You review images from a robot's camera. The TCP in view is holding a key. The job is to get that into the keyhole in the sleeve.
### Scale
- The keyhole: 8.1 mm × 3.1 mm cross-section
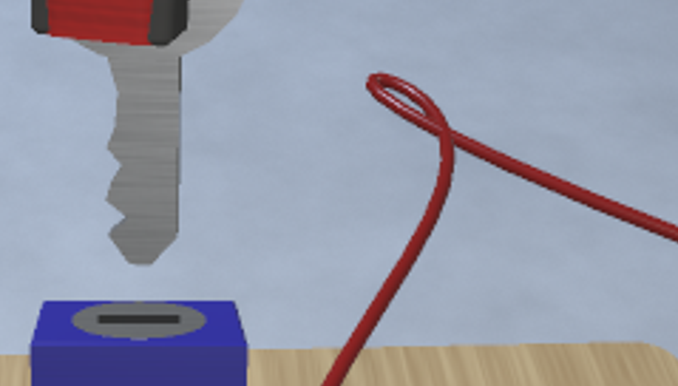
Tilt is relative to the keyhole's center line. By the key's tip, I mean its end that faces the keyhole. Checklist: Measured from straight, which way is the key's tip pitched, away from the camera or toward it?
The tip is pitched 5.6° away from the camera.
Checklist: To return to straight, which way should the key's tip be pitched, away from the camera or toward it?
The tip should be pitched 5.6° toward the camera.
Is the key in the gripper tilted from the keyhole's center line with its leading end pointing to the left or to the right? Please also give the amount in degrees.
0.0°
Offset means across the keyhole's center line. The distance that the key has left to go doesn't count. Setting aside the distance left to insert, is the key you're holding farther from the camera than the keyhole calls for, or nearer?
Farther
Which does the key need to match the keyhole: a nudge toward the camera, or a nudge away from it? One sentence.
It needs a nudge toward the camera.
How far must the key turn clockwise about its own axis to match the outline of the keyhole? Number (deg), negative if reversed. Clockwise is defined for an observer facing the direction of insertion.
-6.6
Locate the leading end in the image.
[141, 261]
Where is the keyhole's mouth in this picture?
[139, 319]
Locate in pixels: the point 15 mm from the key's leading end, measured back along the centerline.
[141, 113]
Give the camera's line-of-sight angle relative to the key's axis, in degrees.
71.5
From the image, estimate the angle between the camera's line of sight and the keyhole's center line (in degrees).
74.3
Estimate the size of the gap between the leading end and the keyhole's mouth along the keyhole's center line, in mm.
4.5
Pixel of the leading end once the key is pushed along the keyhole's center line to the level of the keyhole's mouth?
[141, 304]
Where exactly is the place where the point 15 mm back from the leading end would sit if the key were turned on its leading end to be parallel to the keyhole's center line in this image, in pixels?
[141, 111]
